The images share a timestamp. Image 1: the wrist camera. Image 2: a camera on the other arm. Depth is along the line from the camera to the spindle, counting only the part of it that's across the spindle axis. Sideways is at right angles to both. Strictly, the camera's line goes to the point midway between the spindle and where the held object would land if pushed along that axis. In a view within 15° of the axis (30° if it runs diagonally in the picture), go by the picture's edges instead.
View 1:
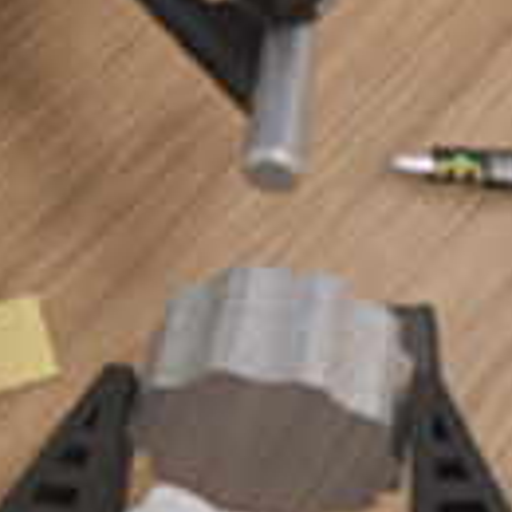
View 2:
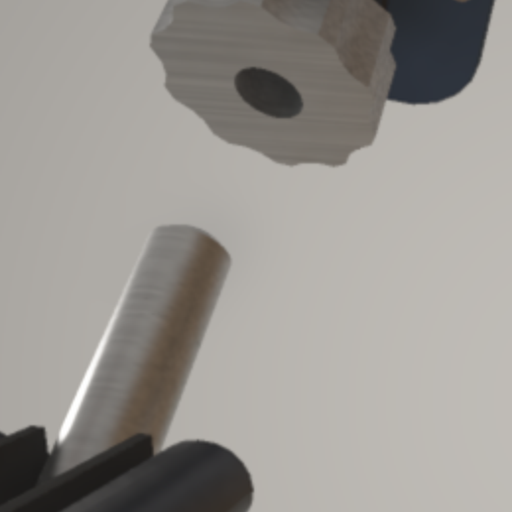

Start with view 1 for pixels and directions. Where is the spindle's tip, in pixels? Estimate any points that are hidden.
(271, 177)

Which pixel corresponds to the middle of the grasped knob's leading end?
(282, 351)

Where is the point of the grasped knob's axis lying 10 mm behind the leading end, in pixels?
(269, 421)

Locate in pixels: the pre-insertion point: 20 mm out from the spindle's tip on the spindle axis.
(254, 288)

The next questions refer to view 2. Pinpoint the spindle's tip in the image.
(194, 242)

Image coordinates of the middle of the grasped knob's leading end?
(269, 93)

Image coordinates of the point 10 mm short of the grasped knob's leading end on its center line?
(288, 43)

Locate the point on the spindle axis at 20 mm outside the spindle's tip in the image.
(245, 119)

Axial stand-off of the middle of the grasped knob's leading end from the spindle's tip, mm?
29 mm

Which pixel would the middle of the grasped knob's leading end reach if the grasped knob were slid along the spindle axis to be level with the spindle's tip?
(201, 263)

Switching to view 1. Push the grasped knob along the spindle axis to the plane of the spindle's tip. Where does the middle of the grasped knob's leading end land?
(302, 179)

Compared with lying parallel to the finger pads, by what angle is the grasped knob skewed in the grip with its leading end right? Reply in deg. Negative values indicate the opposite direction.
4

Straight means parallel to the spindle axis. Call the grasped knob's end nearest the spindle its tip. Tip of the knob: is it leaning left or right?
Right.

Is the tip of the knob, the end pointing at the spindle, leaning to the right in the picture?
Yes
